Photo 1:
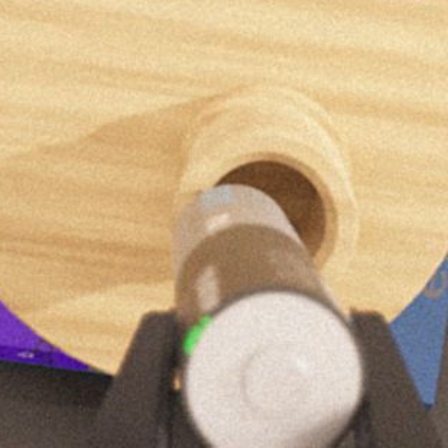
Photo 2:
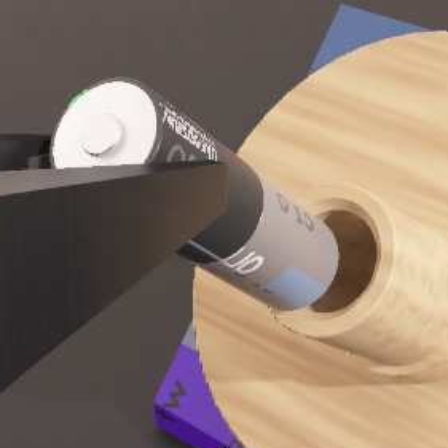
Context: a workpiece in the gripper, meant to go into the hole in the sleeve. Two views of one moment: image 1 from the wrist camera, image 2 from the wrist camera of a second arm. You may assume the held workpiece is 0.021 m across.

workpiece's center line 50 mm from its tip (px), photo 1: (257, 327)
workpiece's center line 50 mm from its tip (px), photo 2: (170, 180)
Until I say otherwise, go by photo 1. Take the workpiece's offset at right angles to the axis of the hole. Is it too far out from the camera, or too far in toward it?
Too far out from the camera, 3.1 mm.
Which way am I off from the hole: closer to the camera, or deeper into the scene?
Deeper into the scene.
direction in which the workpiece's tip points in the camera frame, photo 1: [-0.10, -0.01, 1.00]
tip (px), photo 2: (293, 262)
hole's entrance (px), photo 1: (264, 224)
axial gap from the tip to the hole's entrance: 2.2 mm
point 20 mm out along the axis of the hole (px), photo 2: (273, 233)
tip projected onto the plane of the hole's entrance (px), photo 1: (231, 240)
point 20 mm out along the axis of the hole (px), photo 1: (264, 257)
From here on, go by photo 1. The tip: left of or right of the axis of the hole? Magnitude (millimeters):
left, 5.6 mm
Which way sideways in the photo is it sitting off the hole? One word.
left
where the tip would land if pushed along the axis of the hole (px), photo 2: (299, 265)
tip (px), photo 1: (231, 243)
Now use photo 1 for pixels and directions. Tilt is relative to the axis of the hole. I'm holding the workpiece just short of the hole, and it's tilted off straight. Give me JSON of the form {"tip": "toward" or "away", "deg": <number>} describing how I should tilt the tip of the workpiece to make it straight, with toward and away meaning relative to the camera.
{"tip": "toward", "deg": 4}
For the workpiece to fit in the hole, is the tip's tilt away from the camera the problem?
Yes
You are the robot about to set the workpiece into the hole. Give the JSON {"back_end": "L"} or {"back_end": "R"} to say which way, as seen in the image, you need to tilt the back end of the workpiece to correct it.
{"back_end": "L"}
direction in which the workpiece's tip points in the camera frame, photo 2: [0.35, 0.34, 0.87]
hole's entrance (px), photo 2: (325, 258)
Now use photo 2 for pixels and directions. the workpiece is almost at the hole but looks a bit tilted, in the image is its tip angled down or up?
its tip is angled down.
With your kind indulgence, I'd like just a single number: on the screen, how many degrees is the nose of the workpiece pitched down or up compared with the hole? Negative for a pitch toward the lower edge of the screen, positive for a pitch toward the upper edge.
-5°
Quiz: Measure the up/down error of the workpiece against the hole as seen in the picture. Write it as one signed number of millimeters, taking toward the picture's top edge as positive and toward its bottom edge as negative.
-3.7 mm
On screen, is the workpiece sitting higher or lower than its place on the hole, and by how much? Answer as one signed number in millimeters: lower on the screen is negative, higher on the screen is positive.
-3.7 mm
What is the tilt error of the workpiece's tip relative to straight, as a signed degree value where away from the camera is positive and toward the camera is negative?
+5°
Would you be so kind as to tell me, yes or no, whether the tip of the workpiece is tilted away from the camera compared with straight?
Yes
